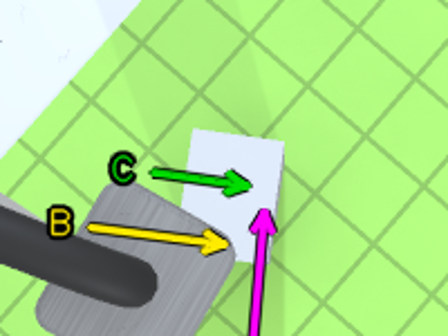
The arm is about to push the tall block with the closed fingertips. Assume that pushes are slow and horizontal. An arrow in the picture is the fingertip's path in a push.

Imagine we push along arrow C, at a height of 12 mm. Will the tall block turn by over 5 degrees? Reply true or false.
true
